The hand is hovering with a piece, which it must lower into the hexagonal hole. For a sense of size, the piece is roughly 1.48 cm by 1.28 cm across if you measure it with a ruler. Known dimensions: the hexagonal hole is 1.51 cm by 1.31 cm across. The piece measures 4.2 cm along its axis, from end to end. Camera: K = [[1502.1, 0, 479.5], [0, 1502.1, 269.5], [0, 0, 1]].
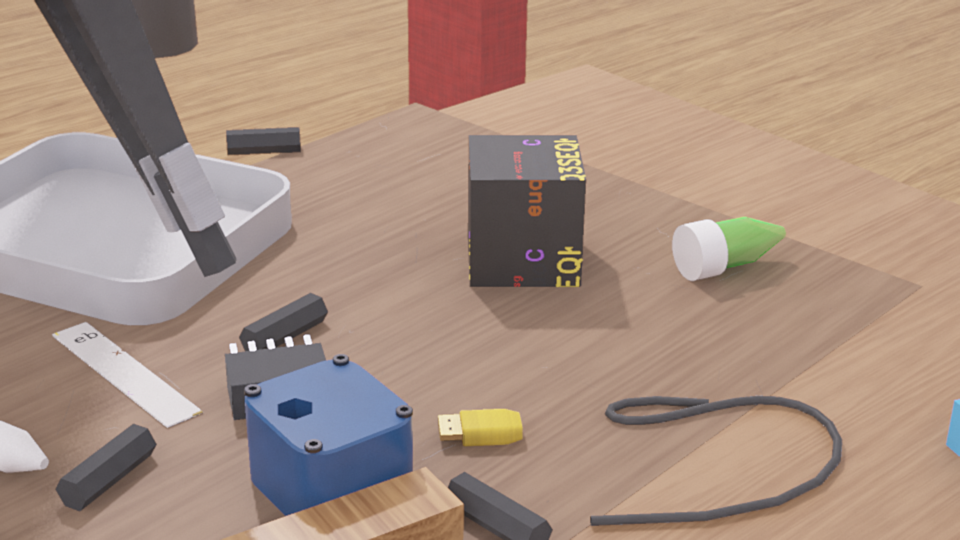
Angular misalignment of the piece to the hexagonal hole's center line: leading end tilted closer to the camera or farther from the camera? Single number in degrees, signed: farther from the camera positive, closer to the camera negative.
-15.0

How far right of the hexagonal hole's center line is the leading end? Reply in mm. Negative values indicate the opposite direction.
-24

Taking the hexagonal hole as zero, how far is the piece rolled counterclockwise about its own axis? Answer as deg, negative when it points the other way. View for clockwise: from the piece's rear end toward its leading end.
2.7

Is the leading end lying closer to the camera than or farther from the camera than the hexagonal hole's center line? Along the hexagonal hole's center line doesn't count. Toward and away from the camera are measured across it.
farther

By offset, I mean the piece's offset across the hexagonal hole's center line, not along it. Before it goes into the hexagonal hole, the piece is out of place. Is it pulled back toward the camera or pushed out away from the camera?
Pushed out
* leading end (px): [220, 267]
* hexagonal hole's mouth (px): [295, 408]
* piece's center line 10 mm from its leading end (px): [208, 244]
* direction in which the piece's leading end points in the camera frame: [0.40, 0.88, 0.27]
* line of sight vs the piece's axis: 78.8°
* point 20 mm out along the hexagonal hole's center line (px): [292, 363]
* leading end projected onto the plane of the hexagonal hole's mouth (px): [228, 370]
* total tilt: 26.3°
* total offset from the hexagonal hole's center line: 39 mm
